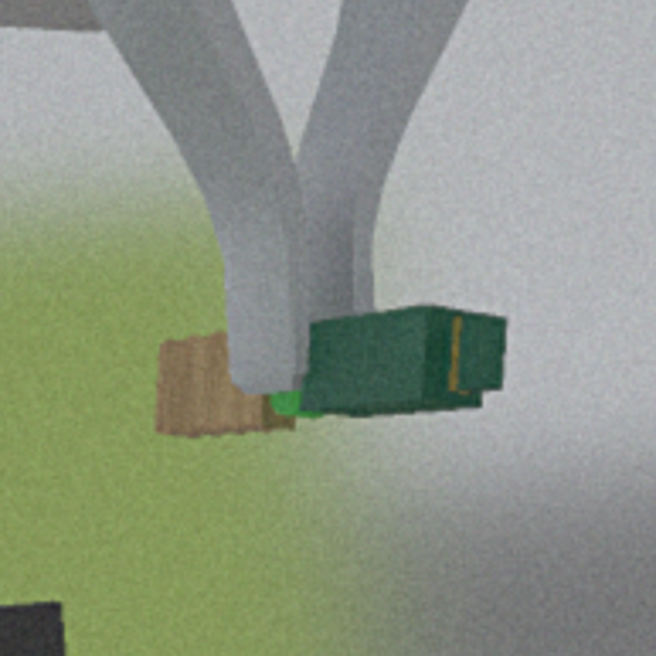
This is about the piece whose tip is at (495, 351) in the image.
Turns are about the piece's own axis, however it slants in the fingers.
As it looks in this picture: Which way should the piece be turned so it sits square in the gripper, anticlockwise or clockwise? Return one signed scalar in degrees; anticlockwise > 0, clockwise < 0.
9

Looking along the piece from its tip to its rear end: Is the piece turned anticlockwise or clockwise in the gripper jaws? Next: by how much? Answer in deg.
Clockwise, 9 deg

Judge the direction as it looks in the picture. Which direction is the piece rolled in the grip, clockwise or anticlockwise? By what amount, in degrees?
Clockwise, 9 deg

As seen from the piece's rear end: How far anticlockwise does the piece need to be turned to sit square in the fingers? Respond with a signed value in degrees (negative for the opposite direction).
-9
